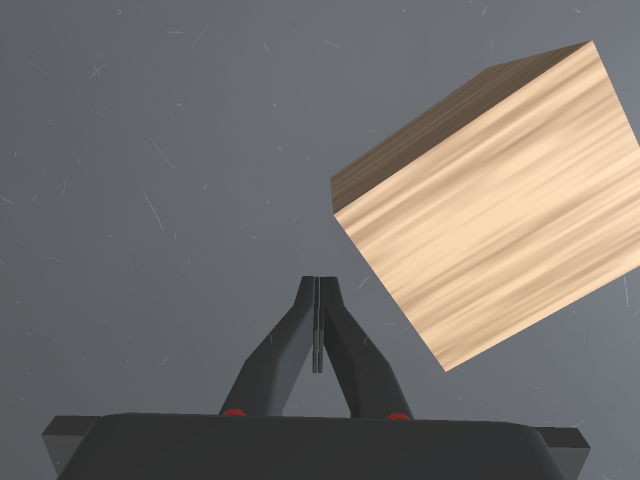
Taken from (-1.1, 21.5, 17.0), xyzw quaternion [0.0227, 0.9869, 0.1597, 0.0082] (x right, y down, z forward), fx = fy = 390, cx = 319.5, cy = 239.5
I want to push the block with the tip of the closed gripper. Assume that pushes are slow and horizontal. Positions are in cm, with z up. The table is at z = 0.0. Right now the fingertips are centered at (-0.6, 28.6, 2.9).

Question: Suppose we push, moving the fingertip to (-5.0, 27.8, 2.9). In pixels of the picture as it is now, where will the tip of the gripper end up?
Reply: (429, 274)

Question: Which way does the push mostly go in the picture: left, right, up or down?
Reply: right

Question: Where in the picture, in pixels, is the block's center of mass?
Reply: (469, 203)

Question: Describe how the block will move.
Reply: It slides, and turns counterclockwise by about 25° (seen from above).
